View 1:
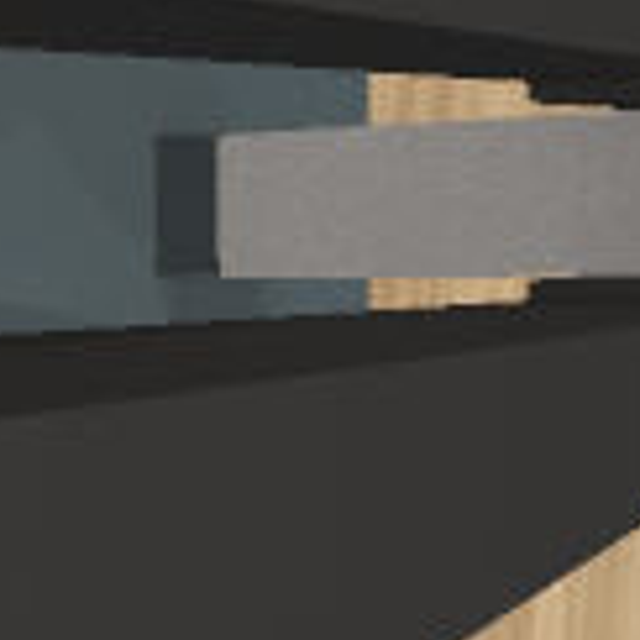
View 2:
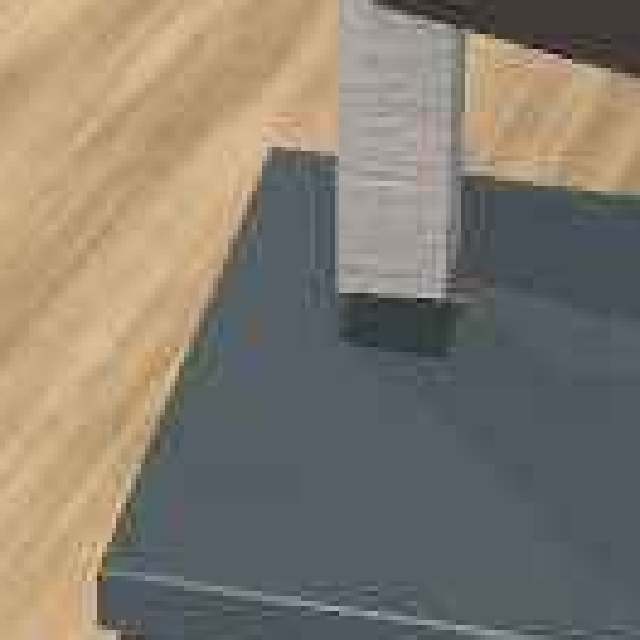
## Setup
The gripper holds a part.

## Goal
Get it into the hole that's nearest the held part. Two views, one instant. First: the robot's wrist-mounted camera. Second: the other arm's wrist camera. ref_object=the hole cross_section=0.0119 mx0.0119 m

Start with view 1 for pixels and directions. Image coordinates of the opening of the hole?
(208, 205)
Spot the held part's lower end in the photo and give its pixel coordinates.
(263, 206)
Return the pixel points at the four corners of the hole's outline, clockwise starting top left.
(156, 131), (259, 135), (259, 275), (156, 280)
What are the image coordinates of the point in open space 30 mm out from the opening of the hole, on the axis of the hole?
(478, 207)
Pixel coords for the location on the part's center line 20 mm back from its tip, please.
(456, 200)
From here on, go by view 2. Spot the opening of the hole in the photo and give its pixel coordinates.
(399, 319)
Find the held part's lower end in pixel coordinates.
(398, 267)
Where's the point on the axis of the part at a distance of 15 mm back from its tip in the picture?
(401, 134)
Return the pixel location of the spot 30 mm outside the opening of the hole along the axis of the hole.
(428, 50)
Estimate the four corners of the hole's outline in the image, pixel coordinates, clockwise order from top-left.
(353, 283), (463, 298), (447, 357), (334, 340)
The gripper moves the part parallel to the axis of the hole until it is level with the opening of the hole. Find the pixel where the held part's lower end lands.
(392, 318)
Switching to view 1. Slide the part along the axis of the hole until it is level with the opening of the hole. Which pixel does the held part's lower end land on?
(214, 206)
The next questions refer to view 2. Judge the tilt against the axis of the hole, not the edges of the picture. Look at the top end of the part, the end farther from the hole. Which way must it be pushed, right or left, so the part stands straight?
Right
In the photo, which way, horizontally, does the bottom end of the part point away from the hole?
Right
